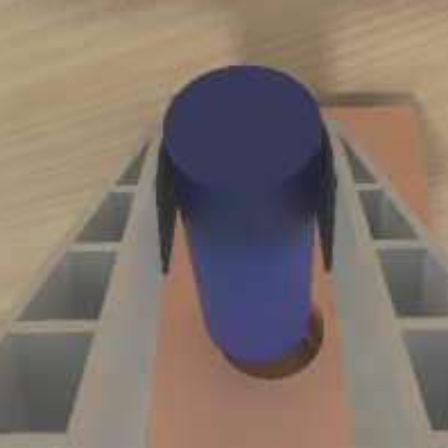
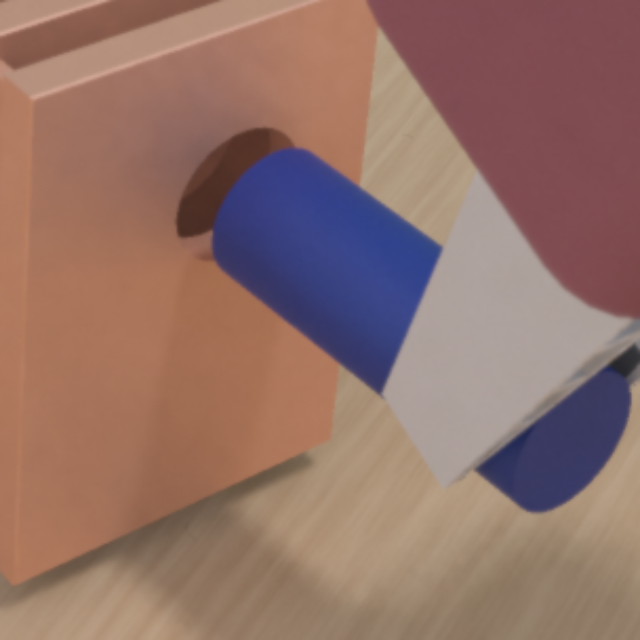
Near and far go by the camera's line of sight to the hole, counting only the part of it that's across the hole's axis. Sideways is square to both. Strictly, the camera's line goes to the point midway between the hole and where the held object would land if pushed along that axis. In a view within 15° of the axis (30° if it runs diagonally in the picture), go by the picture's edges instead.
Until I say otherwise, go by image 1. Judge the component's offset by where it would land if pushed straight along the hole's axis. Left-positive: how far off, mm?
3 mm
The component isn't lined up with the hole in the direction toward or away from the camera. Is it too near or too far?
Too far
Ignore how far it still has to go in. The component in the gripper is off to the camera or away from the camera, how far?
Away from the camera, 2 mm.
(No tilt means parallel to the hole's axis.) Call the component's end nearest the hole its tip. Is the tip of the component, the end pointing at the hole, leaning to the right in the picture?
Yes
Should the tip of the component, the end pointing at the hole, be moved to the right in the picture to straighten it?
No
